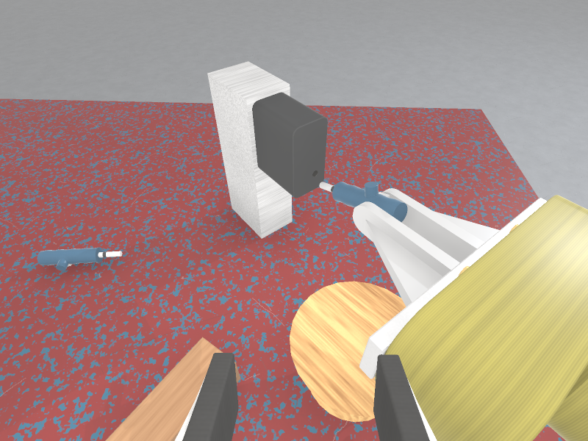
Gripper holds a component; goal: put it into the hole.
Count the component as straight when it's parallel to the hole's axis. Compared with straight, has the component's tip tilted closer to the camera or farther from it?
Farther from the camera.

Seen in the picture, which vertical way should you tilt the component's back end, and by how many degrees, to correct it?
Down, 11.7°

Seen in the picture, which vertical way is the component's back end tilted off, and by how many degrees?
Up, 11.7°
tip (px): x=321, y=184
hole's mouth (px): x=315, y=173
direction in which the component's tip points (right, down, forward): [-0.59, -0.31, 0.74]
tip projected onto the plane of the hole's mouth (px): x=312, y=178
